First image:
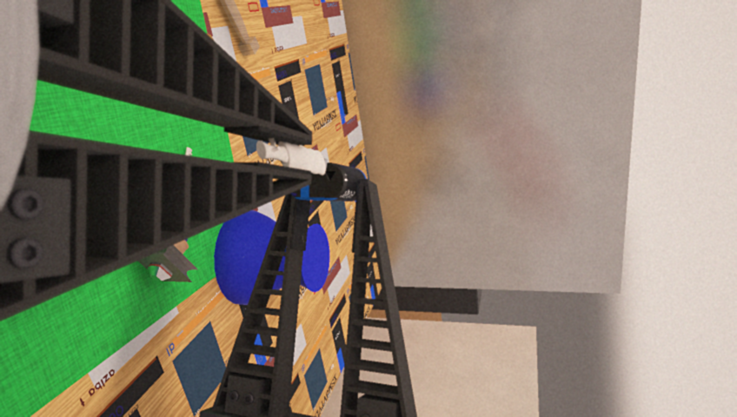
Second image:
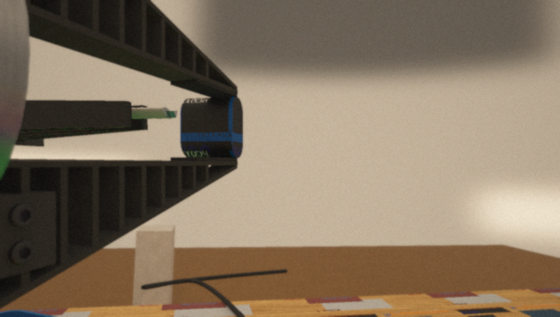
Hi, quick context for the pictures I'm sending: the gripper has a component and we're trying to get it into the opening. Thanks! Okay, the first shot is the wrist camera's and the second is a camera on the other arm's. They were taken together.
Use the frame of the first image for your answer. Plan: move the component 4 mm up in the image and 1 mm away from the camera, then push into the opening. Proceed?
Not yet. That move goes the wrong way. Turn the component 19° clockwise, as seen from its tail end. Move the component 4 mm down in the image and 1 mm away from the camera. Then slide it straight in.

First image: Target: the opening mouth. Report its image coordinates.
[329, 174]

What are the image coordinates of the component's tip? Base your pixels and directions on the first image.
[324, 163]

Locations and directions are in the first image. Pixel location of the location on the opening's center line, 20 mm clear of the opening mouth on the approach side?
[308, 170]

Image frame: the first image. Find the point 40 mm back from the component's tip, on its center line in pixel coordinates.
[275, 152]

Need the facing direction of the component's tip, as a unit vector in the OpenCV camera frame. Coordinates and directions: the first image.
[0.31, -0.01, 0.95]

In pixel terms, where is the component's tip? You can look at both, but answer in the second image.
[175, 113]

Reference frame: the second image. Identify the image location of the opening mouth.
[190, 115]

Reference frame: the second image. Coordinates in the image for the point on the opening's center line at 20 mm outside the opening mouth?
[154, 116]

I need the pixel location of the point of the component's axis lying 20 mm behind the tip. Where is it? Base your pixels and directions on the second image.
[141, 113]

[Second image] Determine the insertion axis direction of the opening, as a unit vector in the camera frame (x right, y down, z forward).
[0.98, 0.00, -0.20]

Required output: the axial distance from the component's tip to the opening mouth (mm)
10 mm

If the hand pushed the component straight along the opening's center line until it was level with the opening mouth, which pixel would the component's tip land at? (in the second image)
[193, 112]

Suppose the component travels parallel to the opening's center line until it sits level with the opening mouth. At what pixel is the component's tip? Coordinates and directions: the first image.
[334, 165]
